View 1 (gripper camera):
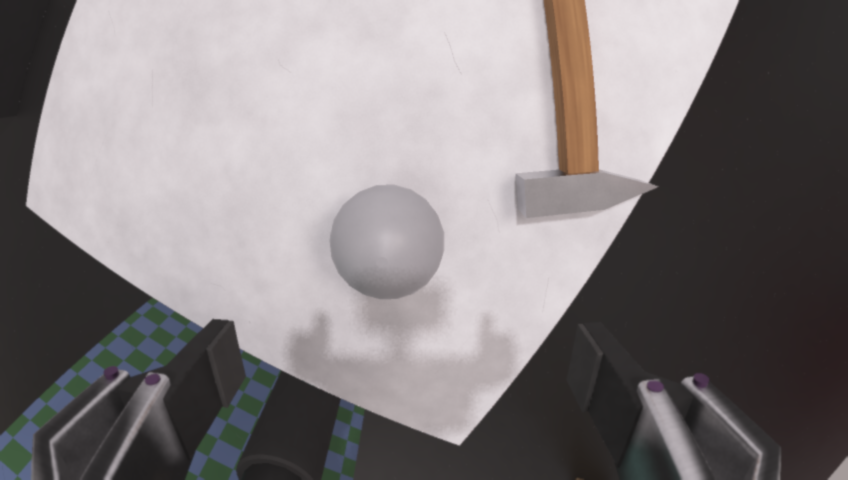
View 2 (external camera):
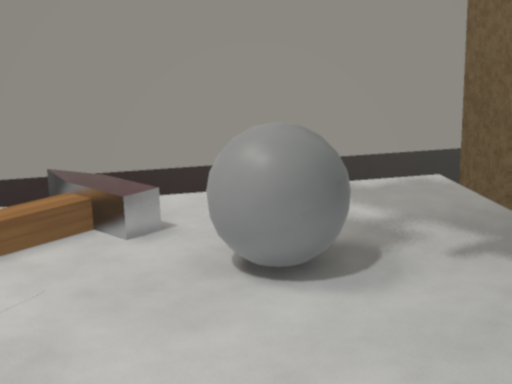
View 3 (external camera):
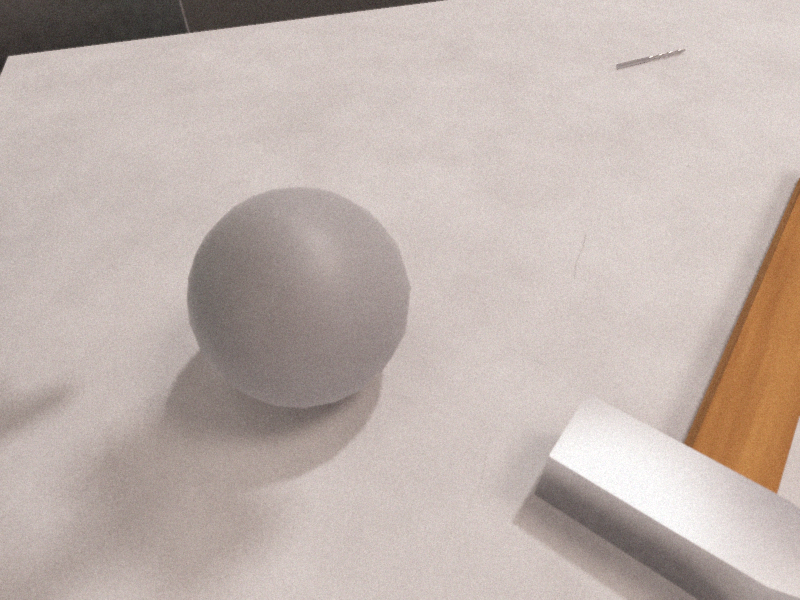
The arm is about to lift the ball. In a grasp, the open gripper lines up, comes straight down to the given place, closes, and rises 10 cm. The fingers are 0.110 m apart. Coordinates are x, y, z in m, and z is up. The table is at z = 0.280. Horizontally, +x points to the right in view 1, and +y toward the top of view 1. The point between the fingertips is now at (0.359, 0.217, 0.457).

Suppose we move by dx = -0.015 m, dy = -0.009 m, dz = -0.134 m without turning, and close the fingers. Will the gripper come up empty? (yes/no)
no

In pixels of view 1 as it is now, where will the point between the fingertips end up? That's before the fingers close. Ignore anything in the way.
(387, 246)
